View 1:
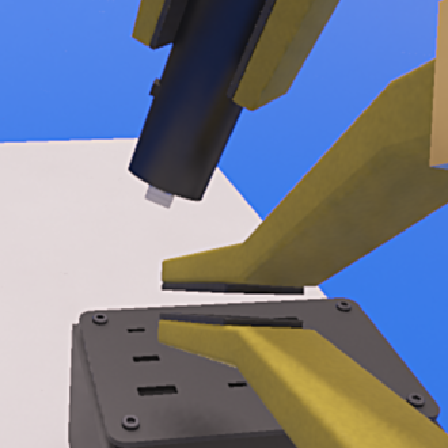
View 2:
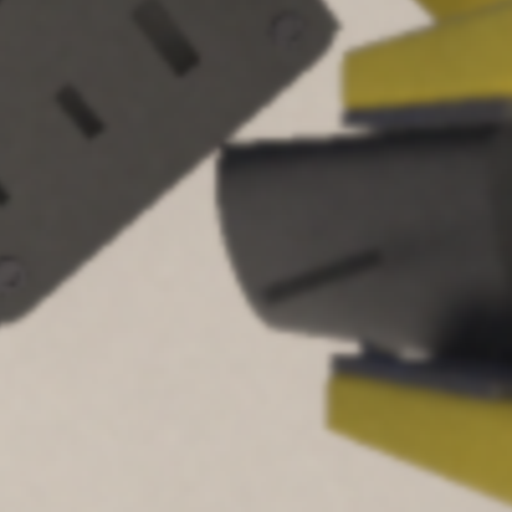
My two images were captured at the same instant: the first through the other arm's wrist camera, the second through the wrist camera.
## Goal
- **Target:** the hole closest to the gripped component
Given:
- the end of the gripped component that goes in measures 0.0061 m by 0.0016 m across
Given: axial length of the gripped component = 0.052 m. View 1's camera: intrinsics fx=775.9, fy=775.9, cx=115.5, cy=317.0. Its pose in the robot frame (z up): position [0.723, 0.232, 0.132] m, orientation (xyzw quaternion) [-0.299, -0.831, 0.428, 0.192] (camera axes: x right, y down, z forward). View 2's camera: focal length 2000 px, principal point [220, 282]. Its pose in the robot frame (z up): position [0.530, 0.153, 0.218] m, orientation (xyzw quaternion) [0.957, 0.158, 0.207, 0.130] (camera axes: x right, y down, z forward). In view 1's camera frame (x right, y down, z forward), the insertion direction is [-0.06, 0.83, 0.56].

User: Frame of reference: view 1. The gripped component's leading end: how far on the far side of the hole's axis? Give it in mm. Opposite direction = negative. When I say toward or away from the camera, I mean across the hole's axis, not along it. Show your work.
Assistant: View 1: tip at [157, 202], hole at [146, 358]
View 2: tip at [233, 236], hole at [79, 111]
Let g be the gap along the axis, d the offset away from view 1's camera, and s the offset to the right in view 1
s ≈ -1.2 mm
In view 1 it looks 34.6 mm out along the axis: 0.8 g + 0.6 d = 34.6
In view 2 it looks -0.1 mm across the axis (down is positive): 0.9 d - 0.45 s = -0.1
Solving: g = 43.8 mm, d = -0.7 mm
=> -0.7
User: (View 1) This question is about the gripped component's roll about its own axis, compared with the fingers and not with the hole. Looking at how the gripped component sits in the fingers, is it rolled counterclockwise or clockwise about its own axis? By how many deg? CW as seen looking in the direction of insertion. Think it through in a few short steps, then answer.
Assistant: Across its tip, its midline runs from [144, 196] to [169, 207]
Square in the fingers, that would run from [146, 194] to [168, 209]
So it's rolled about 20° counterclockwise
=> 20° counterclockwise
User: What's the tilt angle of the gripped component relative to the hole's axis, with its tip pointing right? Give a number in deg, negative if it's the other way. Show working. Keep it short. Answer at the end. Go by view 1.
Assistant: Tip at [157, 202]
30 mm back along its center line: [206, 80]
If it were straight, that would be at [171, 65]
The difference has a component of 36.6 px right
At about 5.08 px/mm, that's 36.6 / 5.08 = 7.2 mm
Its tail end leans asin(7.2 / 30) = 14° that way, so its tip points left
=> -14
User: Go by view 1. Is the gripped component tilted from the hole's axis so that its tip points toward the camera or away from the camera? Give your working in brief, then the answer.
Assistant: If it were straight, the gripped component would be seen about 65° from end-on
It's seen about 57° from end-on
Its tail end leans 65 - 57 = 8° toward the camera, so its tip points away from the camera
=> away
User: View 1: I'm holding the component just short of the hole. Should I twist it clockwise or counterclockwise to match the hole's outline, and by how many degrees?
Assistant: Counterclockwise, 26 degrees.
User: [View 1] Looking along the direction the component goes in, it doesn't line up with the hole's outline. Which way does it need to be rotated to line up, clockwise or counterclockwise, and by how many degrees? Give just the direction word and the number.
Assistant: counterclockwise 26
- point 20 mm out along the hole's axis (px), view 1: [153, 292]
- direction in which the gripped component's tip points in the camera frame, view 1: [-0.29, 0.69, 0.66]
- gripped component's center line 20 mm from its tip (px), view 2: [328, 240]
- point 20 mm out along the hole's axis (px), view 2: [137, 159]
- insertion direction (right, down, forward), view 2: [-0.35, -0.31, 0.88]
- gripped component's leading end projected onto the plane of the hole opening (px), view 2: [89, 118]
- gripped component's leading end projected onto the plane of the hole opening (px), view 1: [141, 359]
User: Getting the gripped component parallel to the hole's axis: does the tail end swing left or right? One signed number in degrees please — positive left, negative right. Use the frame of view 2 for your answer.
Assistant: +2
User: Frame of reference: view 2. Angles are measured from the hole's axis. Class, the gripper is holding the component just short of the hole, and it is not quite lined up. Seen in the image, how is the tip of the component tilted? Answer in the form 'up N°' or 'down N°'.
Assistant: down 16°
